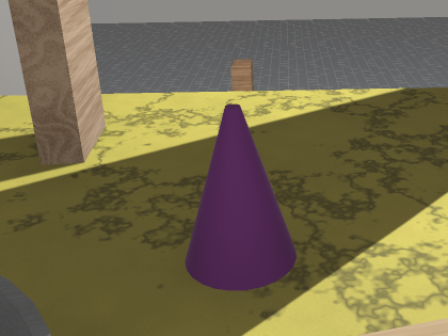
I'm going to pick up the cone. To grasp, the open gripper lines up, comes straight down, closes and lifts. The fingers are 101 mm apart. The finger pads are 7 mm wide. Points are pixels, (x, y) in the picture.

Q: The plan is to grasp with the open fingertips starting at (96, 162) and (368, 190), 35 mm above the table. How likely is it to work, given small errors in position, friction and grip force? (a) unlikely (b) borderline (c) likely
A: b
